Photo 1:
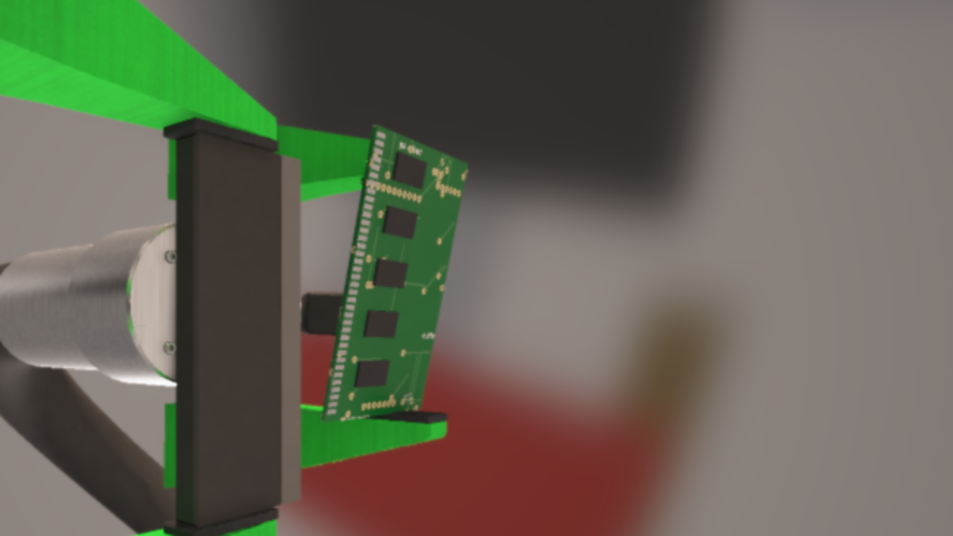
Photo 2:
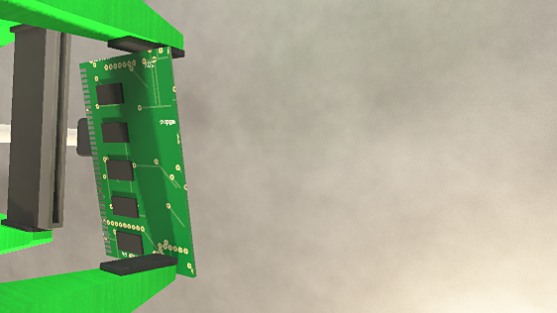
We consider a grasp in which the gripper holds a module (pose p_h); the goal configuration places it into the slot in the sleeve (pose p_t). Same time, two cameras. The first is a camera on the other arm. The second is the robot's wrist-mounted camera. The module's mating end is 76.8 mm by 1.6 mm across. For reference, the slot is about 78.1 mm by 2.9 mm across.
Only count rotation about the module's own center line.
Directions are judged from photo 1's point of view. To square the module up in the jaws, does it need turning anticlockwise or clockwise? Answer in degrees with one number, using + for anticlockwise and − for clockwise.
12
